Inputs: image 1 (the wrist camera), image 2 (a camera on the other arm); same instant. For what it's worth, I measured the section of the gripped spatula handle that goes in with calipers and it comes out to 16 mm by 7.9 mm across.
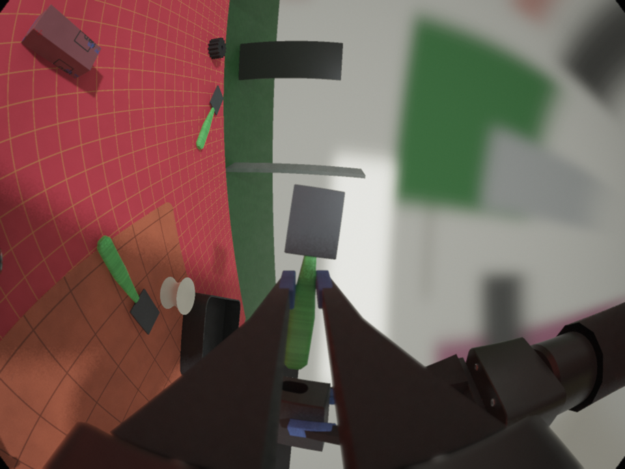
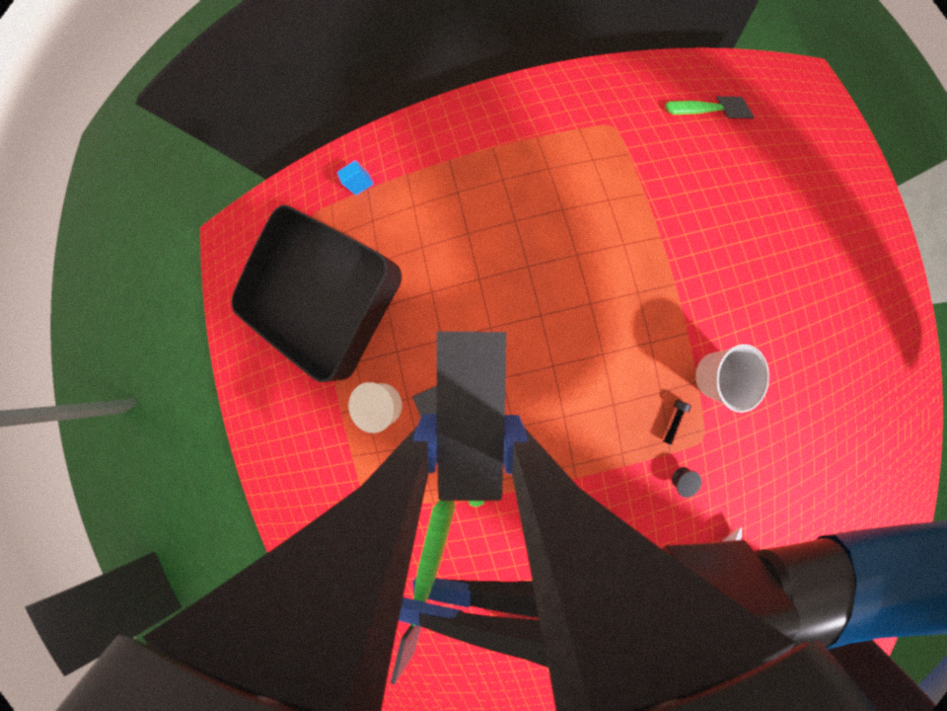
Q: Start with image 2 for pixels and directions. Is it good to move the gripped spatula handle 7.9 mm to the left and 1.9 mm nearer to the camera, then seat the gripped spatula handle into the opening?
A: No. That move goes the wrong way. Swing the gripped spatula handle's rear end 14° to the right and 5° further from the camera, pivoting on its leading end. Roll it 14° clockwise, as seen from its rear end. Move the gripped spatula handle 7.9 mm to the right and 1.9 mm nearer to the camera. Then slide it straight in.
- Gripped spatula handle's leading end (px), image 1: (294, 367)
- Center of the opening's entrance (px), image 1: (294, 387)
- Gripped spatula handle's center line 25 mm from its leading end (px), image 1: (299, 333)
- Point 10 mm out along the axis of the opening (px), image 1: (293, 376)
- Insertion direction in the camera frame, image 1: [0.00, 0.98, 0.20]
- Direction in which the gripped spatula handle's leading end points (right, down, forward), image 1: [-0.14, 0.99, -0.01]
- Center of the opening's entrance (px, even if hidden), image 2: (465, 478)
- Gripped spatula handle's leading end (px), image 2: (446, 499)
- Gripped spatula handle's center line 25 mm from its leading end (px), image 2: (434, 547)
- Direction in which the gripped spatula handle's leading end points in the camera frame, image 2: [0.24, -0.97, 0.04]
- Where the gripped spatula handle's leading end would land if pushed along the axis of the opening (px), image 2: (446, 477)
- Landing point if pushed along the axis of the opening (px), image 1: (295, 378)
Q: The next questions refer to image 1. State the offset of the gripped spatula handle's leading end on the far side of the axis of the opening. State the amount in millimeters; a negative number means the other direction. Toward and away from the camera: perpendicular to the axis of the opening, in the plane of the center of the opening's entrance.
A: +8.1
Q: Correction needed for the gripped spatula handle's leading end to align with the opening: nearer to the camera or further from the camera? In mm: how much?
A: 8.1 mm nearer
